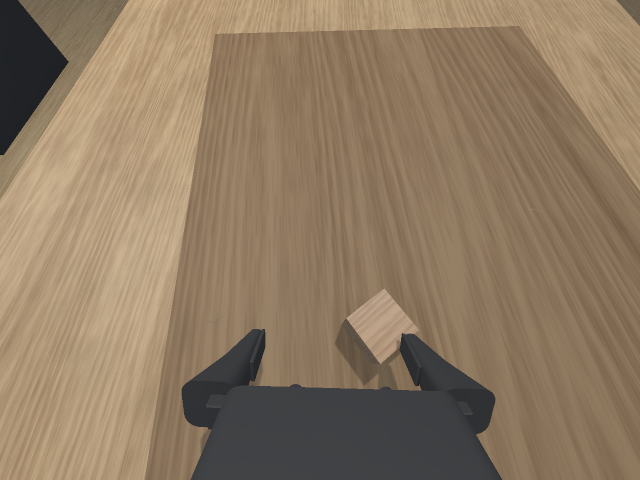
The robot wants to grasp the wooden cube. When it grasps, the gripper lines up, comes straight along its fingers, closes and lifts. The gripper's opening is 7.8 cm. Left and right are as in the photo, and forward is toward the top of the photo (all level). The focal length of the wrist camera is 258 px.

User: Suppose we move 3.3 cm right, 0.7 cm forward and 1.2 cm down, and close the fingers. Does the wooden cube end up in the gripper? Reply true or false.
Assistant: true

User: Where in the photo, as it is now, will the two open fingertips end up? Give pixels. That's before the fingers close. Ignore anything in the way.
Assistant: (321, 327) and (444, 331)

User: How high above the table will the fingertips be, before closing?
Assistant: 2.3 cm

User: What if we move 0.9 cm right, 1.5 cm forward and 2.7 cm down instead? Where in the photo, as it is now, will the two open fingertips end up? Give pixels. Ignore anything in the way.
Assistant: (287, 317) and (398, 320)

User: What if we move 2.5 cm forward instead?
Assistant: (269, 294) and (395, 298)
